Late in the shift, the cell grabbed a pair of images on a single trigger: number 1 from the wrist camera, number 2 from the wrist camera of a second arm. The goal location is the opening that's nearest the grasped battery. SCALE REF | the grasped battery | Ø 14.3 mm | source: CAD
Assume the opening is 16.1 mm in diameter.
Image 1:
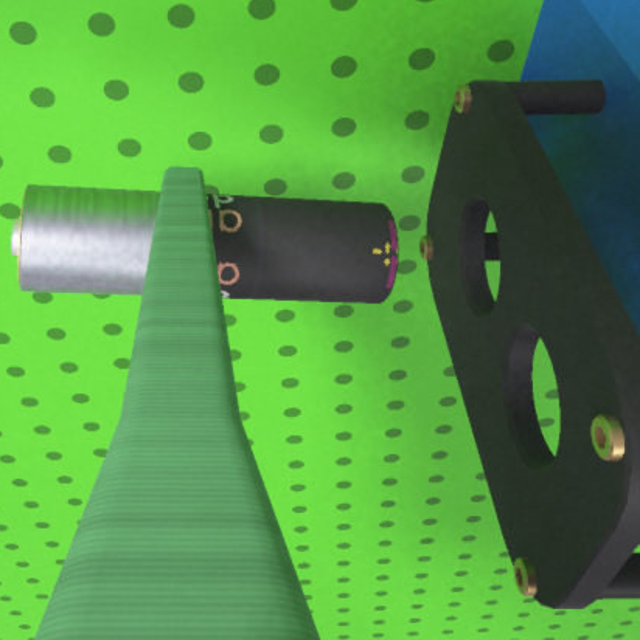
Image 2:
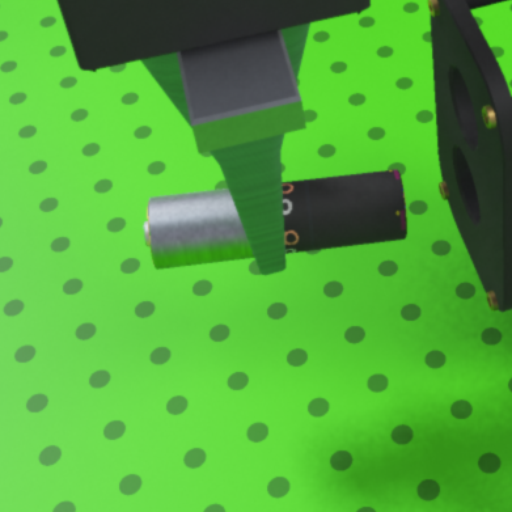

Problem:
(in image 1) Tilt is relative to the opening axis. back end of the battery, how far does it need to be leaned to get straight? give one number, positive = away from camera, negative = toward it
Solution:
+9°
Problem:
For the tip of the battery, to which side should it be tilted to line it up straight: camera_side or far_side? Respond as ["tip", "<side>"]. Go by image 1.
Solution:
["tip", "camera_side"]
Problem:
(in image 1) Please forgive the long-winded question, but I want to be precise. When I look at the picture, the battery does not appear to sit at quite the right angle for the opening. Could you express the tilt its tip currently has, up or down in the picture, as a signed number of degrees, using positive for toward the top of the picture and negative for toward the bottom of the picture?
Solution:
-3°
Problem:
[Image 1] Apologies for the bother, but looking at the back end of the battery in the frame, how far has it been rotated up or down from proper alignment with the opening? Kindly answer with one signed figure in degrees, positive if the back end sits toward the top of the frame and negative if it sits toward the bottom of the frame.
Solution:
+3°
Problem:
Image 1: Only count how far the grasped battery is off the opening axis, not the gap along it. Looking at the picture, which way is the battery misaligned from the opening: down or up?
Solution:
Up
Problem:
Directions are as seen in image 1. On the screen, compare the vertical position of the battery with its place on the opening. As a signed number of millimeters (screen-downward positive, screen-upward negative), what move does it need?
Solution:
+0.7 mm
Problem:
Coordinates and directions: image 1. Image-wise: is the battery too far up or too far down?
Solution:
Too far up
